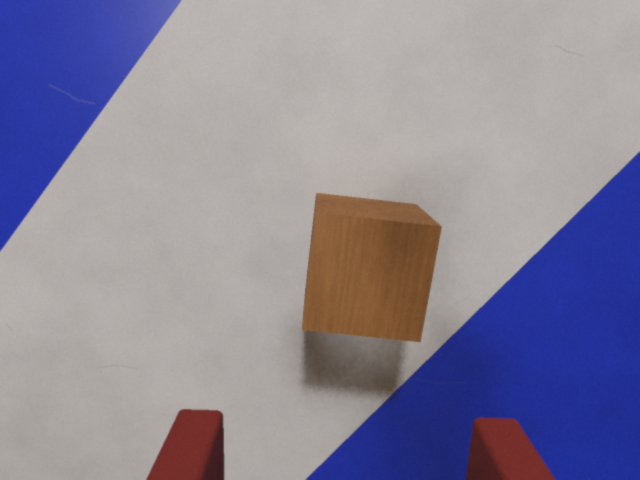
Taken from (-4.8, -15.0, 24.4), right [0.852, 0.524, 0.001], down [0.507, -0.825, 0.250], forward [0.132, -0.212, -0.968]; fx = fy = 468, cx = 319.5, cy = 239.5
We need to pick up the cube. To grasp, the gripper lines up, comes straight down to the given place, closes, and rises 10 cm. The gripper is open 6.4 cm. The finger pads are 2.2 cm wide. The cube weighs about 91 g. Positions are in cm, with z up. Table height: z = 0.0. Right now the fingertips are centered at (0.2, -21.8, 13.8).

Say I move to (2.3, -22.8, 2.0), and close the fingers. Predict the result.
It slips out as the fingers close.

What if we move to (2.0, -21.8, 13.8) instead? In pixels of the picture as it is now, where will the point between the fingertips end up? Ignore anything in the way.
(404, 479)

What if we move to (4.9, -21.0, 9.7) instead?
(463, 412)

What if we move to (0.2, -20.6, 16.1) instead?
(383, 478)

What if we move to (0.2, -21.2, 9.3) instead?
(348, 348)

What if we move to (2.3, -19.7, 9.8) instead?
(425, 352)

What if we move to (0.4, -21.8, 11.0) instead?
(348, 391)

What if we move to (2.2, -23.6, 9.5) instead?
(360, 428)
